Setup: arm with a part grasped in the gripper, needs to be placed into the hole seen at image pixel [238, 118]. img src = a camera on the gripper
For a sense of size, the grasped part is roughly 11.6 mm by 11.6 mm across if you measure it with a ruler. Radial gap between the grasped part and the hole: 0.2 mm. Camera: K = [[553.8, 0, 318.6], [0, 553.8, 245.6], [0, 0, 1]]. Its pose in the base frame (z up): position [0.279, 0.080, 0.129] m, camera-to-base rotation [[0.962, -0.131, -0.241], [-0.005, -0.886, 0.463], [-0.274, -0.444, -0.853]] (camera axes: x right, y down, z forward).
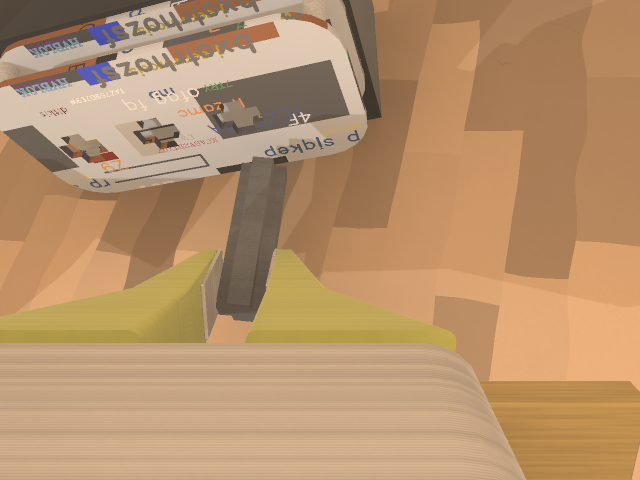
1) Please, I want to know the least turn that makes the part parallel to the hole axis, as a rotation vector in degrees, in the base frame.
[0, 0, 6]
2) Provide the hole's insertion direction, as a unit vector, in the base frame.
[0.00, 1.00, 0.00]
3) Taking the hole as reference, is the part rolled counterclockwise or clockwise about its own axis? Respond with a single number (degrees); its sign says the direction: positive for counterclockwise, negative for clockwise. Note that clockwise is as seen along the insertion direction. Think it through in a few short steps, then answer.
Across its leading end, its midline runs from [243, 168] to [286, 171]
Matched to the hole, that would run from [244, 171] to [285, 168]
So it's rolled about 16° clockwise
Final answer: -16
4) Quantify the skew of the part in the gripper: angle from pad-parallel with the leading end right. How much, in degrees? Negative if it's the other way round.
5
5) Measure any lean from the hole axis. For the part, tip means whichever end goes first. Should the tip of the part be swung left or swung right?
It should be swung left.
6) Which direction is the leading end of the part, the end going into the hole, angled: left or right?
right
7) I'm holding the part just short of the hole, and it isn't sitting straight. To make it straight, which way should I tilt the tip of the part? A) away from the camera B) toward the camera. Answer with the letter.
A
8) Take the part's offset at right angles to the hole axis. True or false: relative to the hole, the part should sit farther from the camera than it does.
False
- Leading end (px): [265, 170]
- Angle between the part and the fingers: 44 degrees
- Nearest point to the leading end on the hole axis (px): [236, 146]
